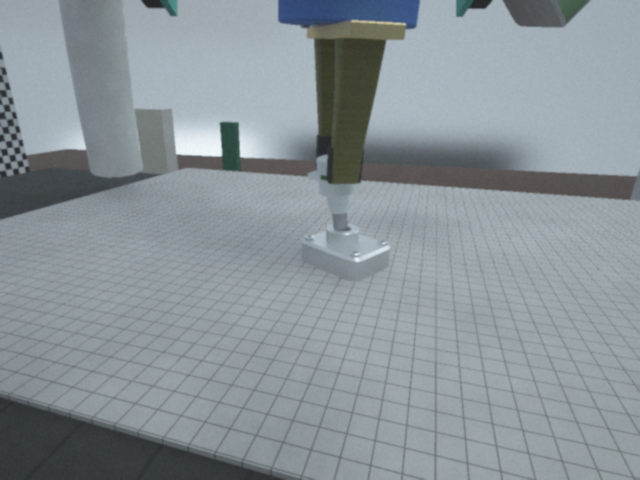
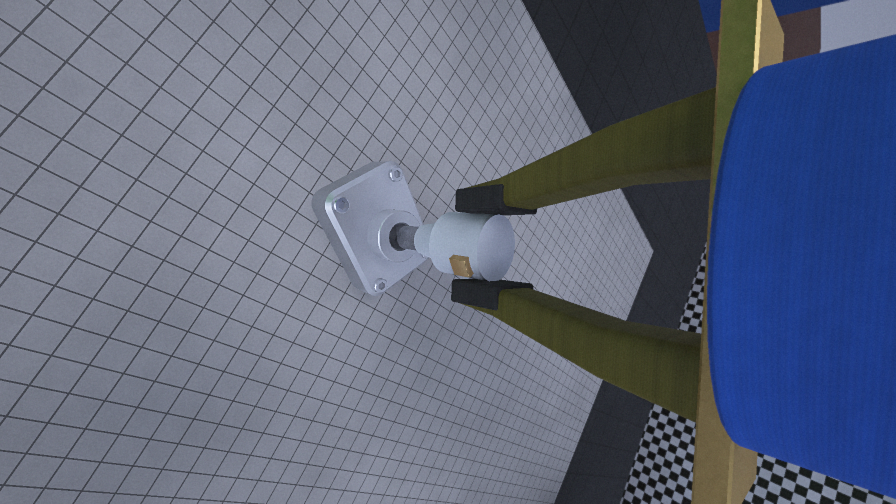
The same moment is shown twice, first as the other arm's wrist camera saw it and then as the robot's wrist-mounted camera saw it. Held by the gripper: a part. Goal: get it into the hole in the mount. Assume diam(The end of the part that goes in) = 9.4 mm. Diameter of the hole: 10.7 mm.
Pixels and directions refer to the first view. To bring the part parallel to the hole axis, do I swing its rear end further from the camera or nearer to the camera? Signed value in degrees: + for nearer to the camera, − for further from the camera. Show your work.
If it were straight, the part would be seen about 72° from end-on
It's seen about 67° from end-on
Its rear end leans 72 - 67 = 5° nearer to the camera, so its tip points further from the camera
Final answer: -5
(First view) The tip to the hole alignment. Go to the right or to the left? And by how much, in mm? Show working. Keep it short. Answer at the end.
Tip at (340, 227), hole at (342, 228)
Gap along the axis ≈ 0.8 mm
Pushed straight in, it lands at (340, 228)
Its miss has a component of 2.2 px to the left
Scale that way ≈ 1.59 px/mm
Offset = 2.2 / 1.59 = 1.4 mm
Final answer: right, 1.4 mm
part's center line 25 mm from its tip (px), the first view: (337, 189)
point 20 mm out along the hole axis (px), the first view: (344, 197)
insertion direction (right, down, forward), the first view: [-0.02, 0.94, 0.34]
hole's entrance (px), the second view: (401, 236)
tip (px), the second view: (405, 237)
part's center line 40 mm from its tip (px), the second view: (486, 247)
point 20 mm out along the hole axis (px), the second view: (432, 243)
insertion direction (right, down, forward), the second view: [-0.65, -0.16, 0.74]
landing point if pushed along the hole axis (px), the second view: (404, 236)
